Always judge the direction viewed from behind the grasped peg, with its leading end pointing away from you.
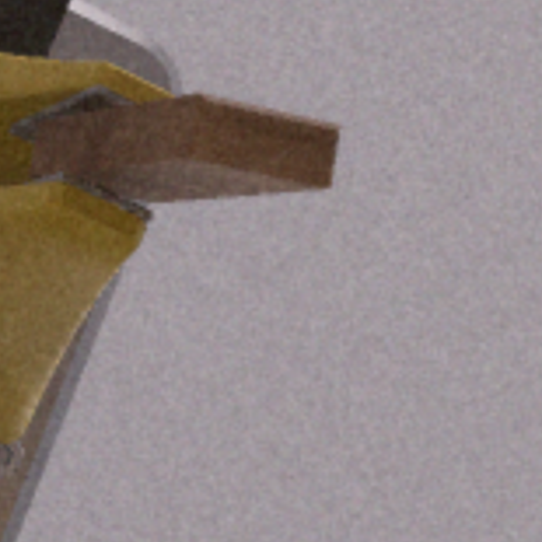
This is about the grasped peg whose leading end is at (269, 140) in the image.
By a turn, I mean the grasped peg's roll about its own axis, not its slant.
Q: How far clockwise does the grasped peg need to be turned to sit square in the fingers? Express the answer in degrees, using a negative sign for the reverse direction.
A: -14
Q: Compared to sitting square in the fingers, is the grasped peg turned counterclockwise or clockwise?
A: clockwise
